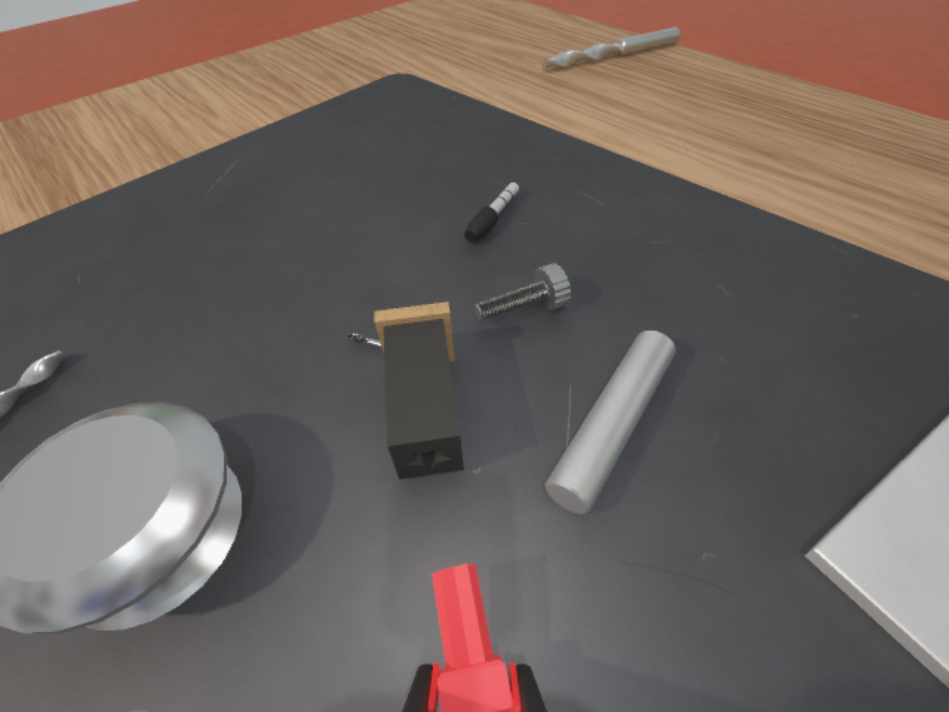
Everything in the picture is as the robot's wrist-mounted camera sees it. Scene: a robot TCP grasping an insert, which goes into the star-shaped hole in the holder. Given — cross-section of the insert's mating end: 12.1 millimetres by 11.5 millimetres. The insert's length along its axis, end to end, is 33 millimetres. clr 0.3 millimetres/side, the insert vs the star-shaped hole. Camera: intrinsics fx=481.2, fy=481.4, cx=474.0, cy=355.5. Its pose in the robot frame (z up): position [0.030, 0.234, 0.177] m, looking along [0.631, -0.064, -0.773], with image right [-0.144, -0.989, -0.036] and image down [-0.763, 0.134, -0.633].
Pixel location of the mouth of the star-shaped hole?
(428, 458)
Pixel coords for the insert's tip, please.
(453, 568)
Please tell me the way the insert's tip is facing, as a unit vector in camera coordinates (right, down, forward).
[-0.21, -0.87, 0.45]
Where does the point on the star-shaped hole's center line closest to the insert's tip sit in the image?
(438, 574)
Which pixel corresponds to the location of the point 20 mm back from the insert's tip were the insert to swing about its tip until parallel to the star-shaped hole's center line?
(463, 653)
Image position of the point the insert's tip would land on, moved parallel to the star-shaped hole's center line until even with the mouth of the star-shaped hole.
(440, 452)
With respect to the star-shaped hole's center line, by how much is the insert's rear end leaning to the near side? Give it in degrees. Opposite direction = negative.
-12
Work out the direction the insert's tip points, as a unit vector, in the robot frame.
[0.98, 0.06, 0.21]
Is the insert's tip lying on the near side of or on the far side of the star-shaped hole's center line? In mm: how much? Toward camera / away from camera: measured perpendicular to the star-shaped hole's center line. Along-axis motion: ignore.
3.3 mm to the near side
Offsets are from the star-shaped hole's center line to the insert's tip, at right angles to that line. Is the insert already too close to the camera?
Yes
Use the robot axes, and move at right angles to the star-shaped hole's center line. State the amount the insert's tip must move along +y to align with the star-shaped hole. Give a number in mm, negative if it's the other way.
4.3
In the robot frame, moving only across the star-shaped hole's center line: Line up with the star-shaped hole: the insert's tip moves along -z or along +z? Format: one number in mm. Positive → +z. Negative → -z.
-3.1
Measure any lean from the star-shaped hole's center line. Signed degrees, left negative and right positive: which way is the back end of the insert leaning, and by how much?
+4°
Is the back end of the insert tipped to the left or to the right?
right
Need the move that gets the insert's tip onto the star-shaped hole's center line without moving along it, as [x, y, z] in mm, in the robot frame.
[0.0, 4.3, -3.1]
